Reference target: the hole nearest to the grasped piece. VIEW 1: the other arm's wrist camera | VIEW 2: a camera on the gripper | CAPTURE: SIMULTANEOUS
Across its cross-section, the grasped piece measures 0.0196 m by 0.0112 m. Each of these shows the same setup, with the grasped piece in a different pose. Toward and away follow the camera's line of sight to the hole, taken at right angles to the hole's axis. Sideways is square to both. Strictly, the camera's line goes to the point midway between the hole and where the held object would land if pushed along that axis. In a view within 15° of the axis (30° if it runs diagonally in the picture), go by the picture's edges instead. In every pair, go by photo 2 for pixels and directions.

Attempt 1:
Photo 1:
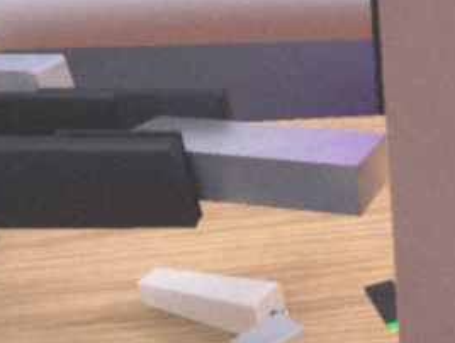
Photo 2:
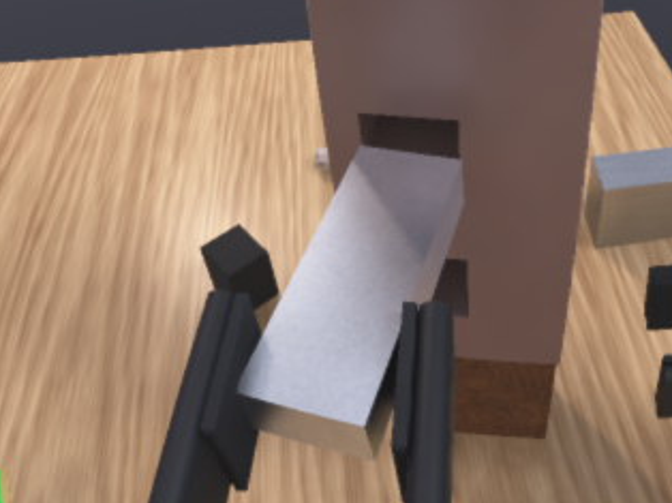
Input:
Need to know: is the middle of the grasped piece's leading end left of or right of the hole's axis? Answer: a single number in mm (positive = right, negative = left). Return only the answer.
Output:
2.3

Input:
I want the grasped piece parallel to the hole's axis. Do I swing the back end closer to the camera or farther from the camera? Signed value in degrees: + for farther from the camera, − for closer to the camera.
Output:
-2

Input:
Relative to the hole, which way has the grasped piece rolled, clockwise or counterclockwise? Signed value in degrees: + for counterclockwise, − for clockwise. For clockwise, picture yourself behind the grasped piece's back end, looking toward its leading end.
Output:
2
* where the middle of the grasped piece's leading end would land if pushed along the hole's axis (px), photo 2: (420, 141)

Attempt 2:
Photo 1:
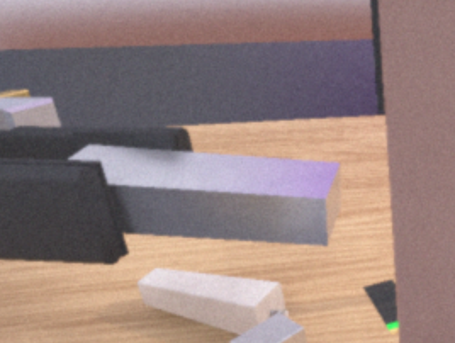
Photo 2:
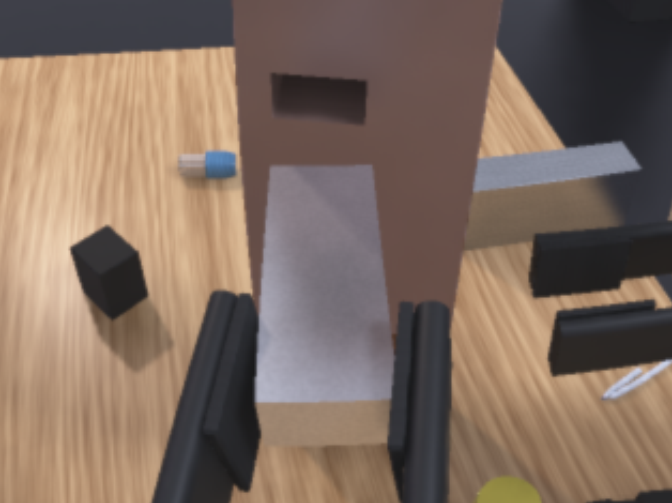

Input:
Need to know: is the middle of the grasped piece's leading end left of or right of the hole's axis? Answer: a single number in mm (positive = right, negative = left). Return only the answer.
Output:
3.5

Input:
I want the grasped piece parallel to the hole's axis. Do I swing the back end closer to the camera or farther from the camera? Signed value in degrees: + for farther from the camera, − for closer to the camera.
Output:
5

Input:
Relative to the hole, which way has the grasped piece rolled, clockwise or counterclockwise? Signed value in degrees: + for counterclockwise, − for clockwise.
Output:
2
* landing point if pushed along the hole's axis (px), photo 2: (330, 129)

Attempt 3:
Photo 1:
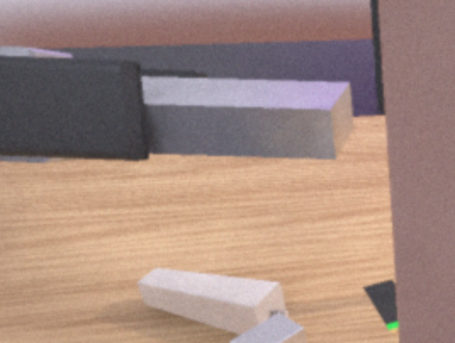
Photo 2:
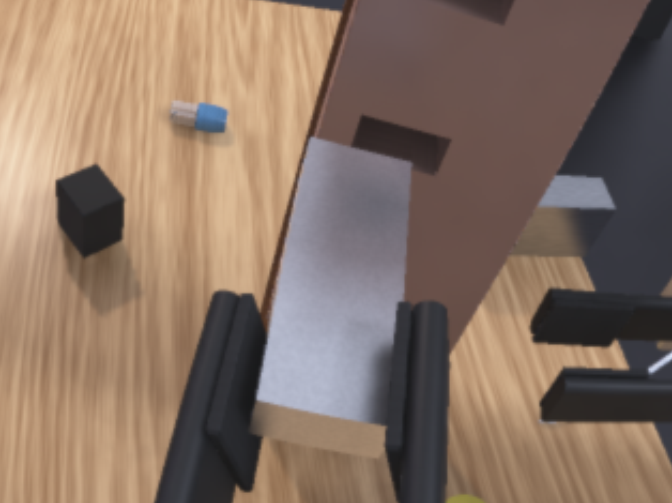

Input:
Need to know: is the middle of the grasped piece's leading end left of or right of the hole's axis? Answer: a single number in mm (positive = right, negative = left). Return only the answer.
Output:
-8.3

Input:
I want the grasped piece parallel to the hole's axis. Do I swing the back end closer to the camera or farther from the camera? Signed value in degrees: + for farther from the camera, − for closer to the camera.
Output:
0

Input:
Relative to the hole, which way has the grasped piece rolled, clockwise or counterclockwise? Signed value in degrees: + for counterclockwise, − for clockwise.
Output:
0
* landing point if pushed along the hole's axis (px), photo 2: (365, 110)

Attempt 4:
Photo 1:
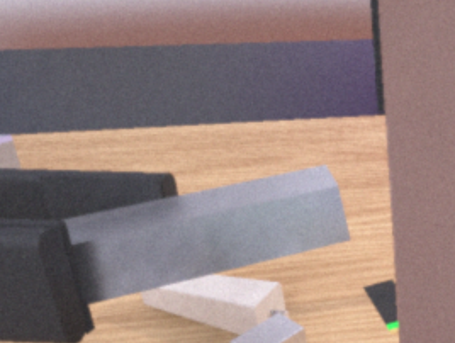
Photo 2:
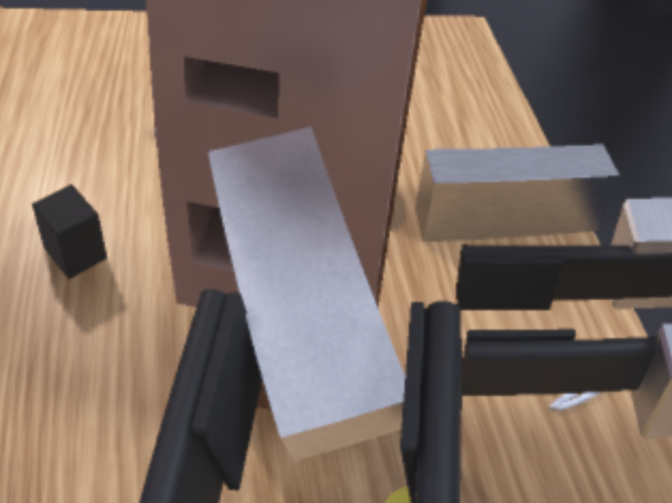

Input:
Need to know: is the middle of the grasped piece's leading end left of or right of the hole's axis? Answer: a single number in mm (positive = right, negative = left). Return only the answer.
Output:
11.1

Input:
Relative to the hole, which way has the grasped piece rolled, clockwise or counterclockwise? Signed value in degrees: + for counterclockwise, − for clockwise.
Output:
10
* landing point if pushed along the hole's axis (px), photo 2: (281, 108)

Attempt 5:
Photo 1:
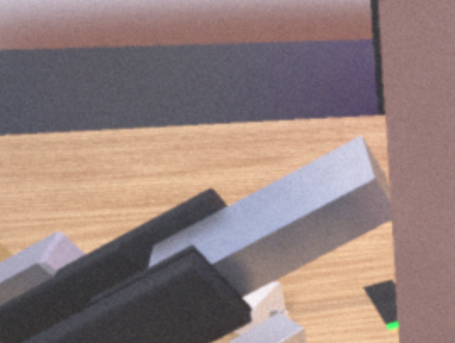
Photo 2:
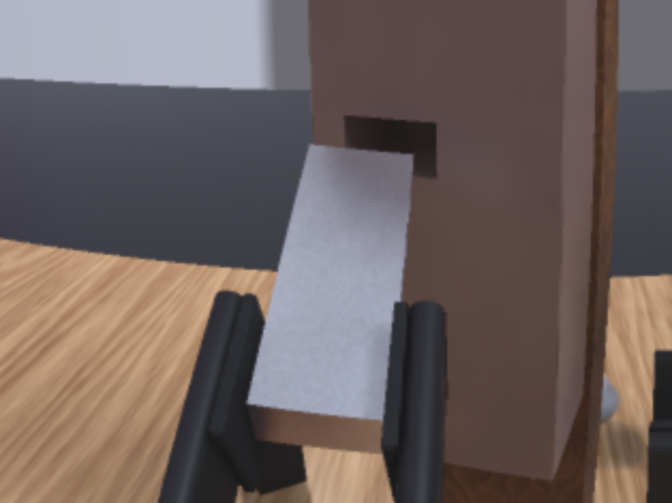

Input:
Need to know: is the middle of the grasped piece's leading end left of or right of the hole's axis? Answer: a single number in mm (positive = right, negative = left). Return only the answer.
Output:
-2.0

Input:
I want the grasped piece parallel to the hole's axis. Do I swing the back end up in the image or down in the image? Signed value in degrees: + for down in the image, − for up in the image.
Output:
-25

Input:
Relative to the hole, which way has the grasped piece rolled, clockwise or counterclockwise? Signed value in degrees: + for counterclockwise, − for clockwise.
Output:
-10
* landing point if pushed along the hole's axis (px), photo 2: (380, 158)
